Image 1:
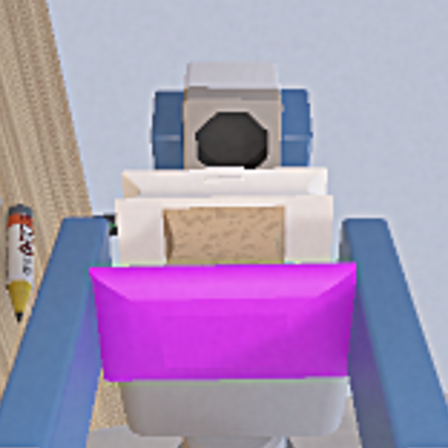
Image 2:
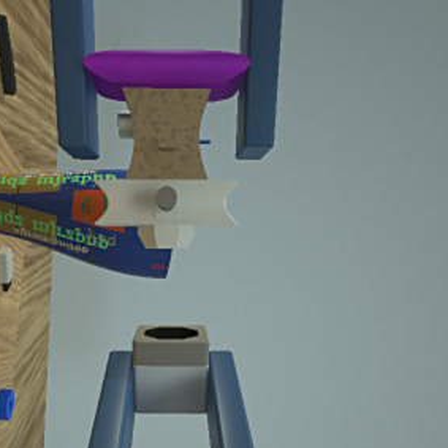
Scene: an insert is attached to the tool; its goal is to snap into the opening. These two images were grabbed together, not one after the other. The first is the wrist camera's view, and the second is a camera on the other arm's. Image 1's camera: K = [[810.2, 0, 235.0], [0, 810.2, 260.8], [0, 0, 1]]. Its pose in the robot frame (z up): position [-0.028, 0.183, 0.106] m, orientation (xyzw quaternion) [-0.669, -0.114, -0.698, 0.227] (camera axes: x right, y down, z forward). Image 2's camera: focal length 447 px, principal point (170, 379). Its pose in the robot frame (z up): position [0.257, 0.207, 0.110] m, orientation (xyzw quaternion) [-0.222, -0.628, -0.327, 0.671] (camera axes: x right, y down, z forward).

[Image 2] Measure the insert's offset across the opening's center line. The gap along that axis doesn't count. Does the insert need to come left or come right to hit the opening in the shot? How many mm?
Right, 1.7 mm
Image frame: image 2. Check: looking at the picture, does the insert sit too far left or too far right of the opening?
Too far left
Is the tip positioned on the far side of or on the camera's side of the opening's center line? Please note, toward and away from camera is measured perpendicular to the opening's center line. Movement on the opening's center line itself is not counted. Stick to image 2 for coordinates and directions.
far side
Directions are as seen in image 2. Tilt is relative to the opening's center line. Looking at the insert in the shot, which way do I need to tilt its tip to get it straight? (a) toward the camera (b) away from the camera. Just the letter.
b
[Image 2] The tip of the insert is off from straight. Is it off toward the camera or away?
toward
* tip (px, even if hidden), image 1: (225, 194)
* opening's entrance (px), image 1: (232, 145)
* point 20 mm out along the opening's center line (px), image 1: (232, 185)
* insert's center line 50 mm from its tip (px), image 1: (224, 331)
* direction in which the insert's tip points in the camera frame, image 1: [-0.01, -0.54, 0.84]
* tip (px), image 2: (166, 248)
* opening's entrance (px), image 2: (171, 332)
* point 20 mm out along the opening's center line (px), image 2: (171, 272)
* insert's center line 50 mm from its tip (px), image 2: (166, 69)
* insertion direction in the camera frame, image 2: [0.00, 0.94, 0.34]
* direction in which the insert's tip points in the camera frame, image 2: [0.00, 0.96, 0.29]
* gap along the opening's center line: 27.5 mm
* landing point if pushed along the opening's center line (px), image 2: (166, 331)
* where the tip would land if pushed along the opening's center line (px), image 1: (225, 137)
